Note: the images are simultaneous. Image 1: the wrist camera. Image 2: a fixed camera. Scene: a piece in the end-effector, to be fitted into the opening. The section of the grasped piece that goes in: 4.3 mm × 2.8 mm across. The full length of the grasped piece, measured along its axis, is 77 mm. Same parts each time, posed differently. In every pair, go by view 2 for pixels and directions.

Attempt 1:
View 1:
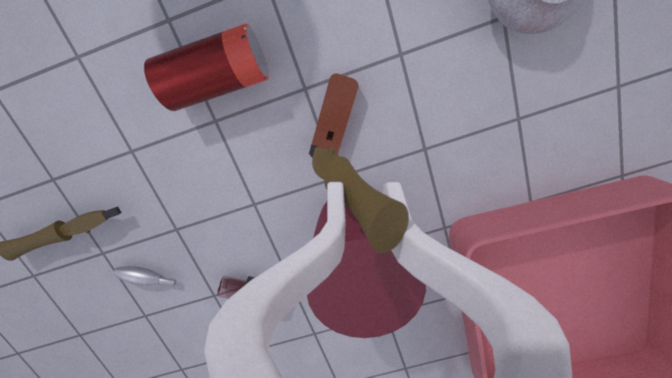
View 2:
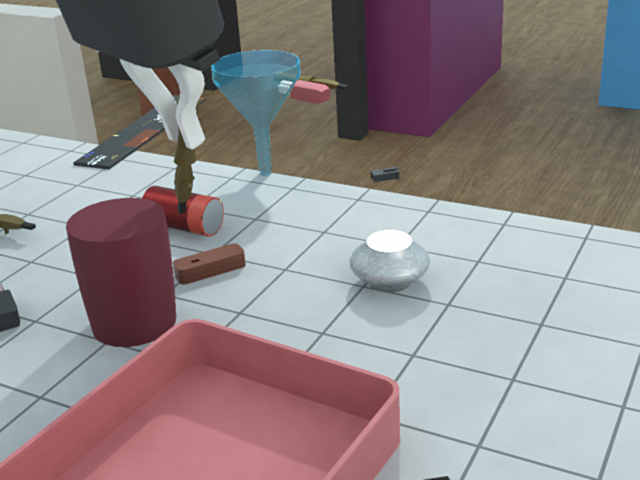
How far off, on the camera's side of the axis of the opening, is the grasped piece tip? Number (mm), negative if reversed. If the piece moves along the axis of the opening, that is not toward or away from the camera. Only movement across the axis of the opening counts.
-6.0

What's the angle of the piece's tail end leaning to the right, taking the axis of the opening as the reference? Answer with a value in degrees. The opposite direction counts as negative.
+9.0

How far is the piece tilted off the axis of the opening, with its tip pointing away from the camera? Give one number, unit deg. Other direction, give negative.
+14.3

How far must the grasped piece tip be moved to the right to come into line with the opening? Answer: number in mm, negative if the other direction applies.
+3.8
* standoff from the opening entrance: 30.4 mm

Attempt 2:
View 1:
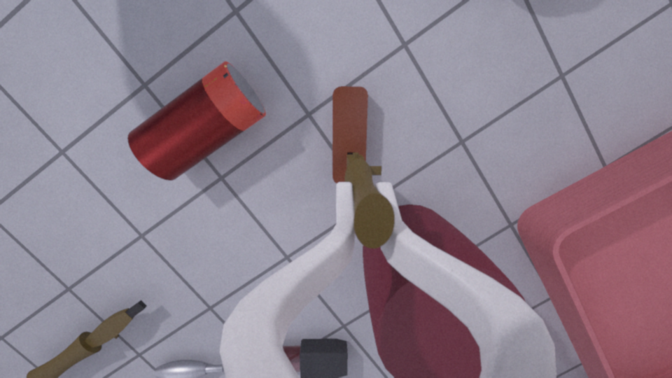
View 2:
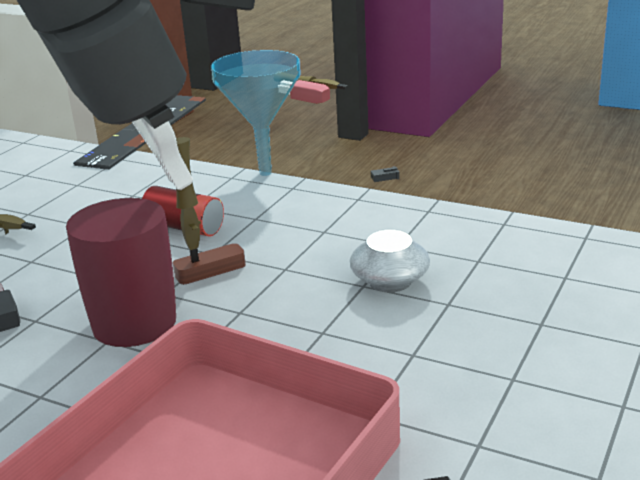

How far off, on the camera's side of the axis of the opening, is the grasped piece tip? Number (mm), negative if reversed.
0.0

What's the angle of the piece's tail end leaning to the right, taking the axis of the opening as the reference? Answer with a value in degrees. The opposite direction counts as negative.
0.0

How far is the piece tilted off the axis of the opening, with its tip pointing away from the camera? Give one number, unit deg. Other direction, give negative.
0.0

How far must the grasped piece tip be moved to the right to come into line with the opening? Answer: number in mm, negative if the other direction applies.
0.0

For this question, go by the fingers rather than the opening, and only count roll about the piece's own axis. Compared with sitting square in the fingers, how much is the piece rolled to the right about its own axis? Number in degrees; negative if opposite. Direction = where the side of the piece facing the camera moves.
0.0

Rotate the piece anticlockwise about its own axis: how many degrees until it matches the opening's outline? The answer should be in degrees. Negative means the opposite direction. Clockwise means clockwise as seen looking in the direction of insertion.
0.0
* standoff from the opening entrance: 0.1 mm

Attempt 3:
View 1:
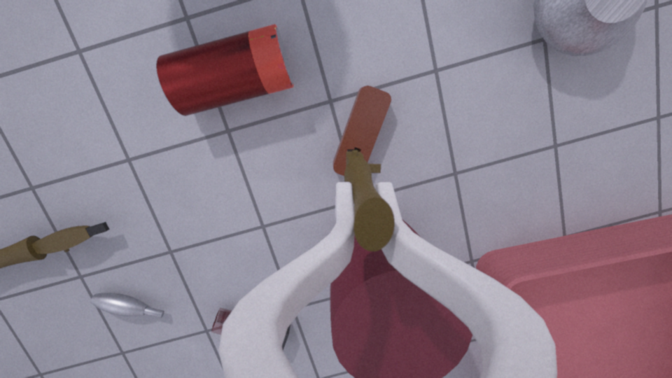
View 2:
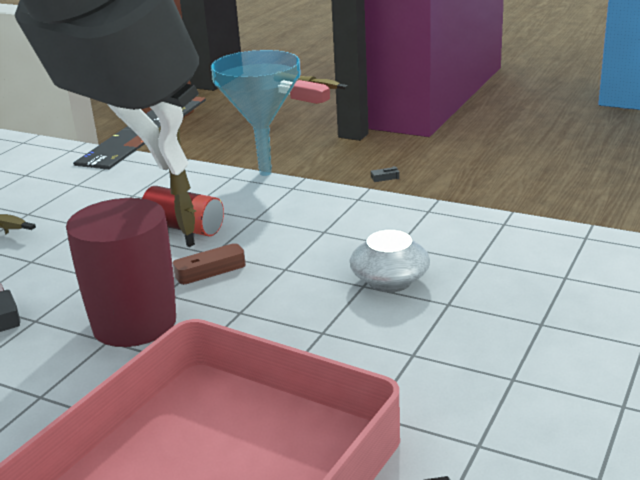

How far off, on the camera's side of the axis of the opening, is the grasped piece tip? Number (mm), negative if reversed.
-3.5

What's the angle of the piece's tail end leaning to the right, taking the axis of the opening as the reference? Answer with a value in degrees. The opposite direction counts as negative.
-2.0

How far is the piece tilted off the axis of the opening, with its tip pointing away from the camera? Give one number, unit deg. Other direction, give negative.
+1.6

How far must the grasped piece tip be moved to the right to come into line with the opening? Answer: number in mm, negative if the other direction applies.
+1.3

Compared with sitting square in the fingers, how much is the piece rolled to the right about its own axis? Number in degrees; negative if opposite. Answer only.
0.0

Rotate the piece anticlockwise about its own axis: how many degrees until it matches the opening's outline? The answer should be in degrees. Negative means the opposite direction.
-19.3
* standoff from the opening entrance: 8.9 mm

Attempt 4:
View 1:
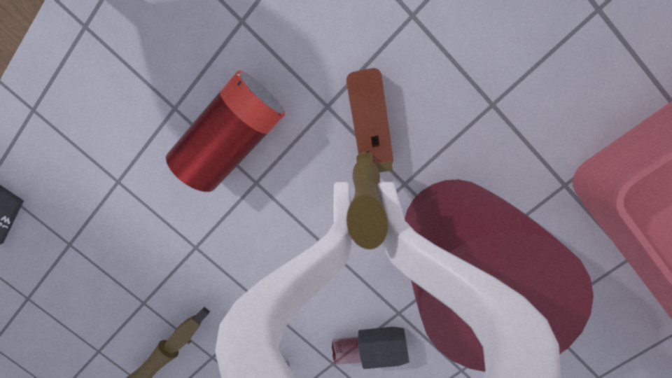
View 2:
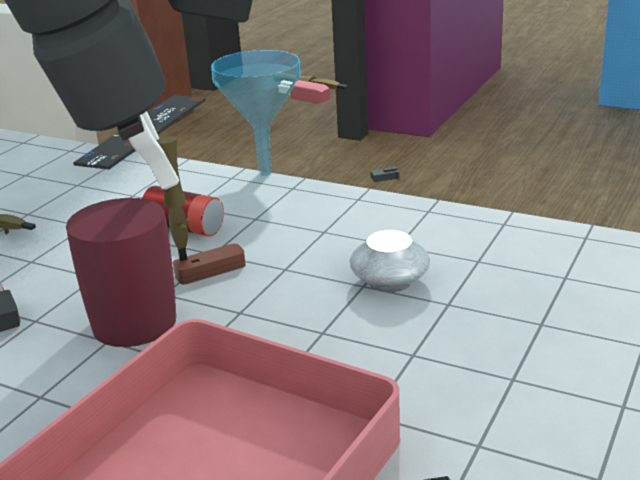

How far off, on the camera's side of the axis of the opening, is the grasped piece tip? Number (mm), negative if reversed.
-3.4

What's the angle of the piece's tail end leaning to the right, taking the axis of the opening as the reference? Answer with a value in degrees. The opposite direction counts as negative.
0.0

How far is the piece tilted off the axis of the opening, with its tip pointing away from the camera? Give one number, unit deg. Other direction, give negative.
0.0

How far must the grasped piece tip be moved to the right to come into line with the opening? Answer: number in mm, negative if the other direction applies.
+6.8

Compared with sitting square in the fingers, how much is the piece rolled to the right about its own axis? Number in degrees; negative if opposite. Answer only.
+10.0

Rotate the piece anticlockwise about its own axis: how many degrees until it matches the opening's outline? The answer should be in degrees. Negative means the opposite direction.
+0.9
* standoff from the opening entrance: 0.2 mm
